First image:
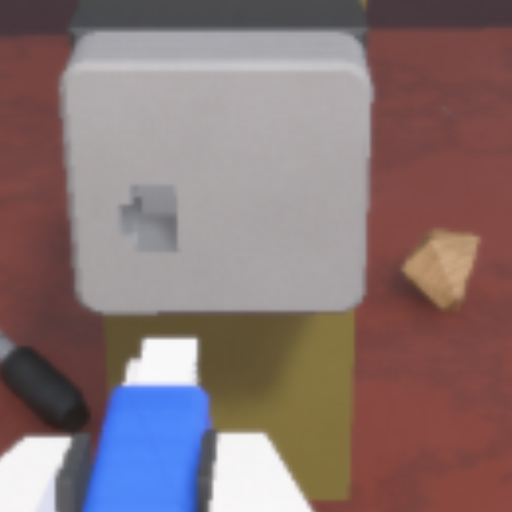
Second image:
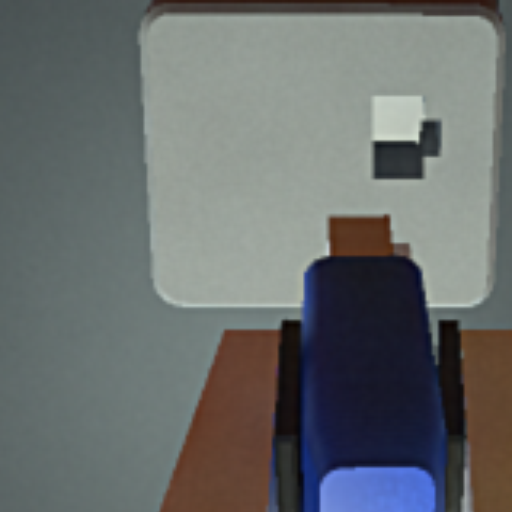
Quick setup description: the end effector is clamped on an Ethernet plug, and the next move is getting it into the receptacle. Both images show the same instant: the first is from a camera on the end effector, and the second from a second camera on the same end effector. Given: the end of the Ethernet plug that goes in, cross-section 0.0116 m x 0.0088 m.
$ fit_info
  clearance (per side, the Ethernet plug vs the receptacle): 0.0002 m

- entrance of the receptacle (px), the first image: x=155, y=219
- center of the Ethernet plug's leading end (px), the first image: x=172, y=375
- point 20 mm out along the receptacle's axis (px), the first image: x=145, y=275
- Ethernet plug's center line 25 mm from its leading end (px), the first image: x=153, y=489
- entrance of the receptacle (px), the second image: x=398, y=138
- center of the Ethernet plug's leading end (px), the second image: x=358, y=263
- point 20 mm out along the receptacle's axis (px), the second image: x=402, y=194
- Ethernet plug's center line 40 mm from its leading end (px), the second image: x=372, y=460
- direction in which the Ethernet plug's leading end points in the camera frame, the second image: [-0.04, -0.43, 0.90]
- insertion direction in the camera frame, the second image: [-0.01, -0.43, 0.90]
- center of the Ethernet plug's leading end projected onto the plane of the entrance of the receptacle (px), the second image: x=358, y=123
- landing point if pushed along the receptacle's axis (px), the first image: x=189, y=230
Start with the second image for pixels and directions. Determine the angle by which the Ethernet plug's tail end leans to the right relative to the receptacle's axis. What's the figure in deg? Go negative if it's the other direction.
1
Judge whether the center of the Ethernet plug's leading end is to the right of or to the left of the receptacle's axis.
left
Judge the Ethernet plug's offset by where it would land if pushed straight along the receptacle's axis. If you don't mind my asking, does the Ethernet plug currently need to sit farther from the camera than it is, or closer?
farther
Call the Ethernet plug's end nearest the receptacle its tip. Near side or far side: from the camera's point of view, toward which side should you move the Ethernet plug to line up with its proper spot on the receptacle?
Far side
